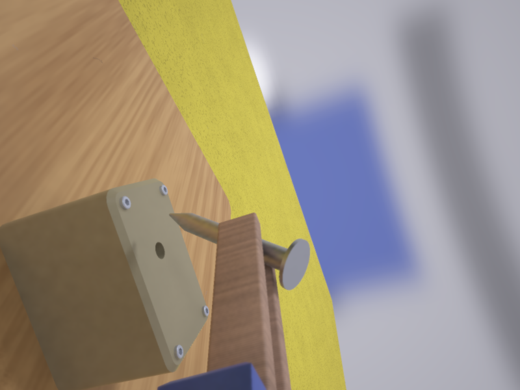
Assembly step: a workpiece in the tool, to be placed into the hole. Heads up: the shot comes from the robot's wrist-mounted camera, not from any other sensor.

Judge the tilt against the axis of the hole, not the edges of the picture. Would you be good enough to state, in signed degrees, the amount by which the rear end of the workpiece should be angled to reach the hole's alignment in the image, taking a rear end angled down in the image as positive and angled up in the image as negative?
-27.2°
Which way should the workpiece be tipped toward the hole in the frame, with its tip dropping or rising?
dropping
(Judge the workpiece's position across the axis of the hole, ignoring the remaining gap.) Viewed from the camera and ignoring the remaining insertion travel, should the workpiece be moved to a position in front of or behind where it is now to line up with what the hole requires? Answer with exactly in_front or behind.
behind
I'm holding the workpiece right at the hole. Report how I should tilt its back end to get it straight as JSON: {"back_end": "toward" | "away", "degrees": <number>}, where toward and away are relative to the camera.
{"back_end": "away", "degrees": 25.9}
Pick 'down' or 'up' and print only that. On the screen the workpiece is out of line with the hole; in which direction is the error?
up
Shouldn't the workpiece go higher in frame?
No
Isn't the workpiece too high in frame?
Yes
